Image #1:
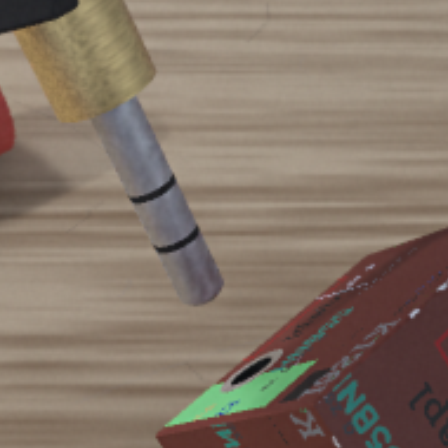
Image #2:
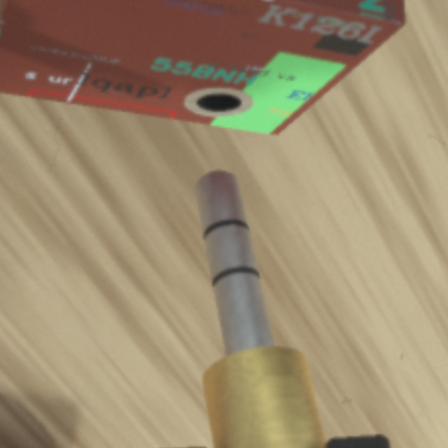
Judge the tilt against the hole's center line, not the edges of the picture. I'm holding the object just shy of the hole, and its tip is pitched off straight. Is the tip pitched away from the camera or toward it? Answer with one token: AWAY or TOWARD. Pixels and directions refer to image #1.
AWAY

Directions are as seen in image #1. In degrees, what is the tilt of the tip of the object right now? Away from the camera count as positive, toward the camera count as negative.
+17°

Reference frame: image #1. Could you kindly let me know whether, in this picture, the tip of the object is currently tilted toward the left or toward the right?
The tip is tilted toward the left.

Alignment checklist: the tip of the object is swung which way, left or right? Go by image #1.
left

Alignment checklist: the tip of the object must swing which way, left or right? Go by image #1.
right
